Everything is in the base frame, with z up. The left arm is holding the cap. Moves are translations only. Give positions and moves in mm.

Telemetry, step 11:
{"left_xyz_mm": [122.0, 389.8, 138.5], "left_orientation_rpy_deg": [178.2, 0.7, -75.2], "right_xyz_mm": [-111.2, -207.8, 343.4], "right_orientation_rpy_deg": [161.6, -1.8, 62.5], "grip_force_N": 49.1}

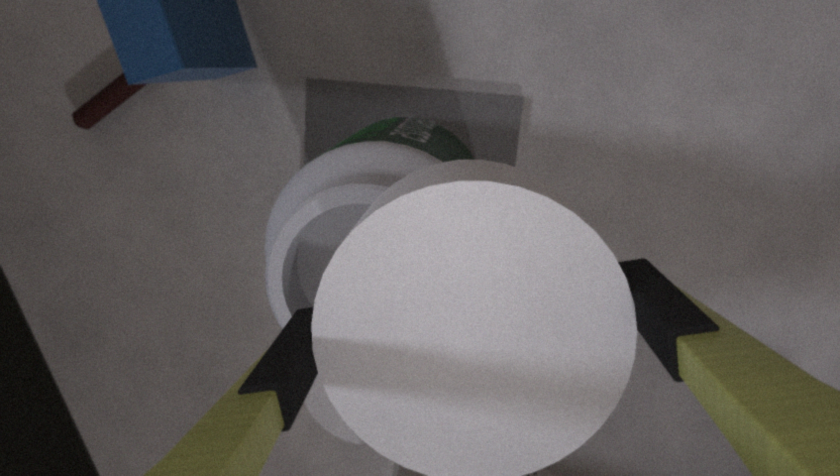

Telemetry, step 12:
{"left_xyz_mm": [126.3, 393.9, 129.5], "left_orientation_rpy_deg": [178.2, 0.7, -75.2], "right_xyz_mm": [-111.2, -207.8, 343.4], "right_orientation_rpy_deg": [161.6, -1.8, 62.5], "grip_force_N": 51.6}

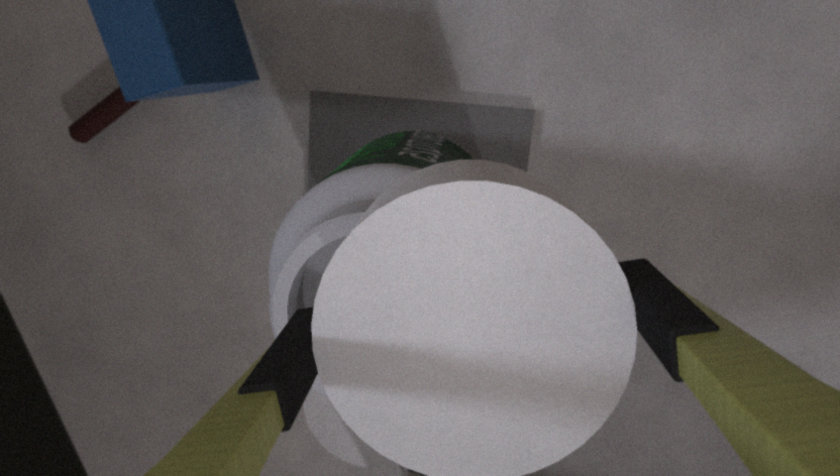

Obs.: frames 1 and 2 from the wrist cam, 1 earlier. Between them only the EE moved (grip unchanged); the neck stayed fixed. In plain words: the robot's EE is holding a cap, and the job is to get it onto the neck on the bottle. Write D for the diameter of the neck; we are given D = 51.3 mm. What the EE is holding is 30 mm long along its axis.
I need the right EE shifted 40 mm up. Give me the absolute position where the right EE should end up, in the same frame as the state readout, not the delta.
[-111.2, -207.8, 383.4]

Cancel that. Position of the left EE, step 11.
[122.0, 389.8, 138.5]
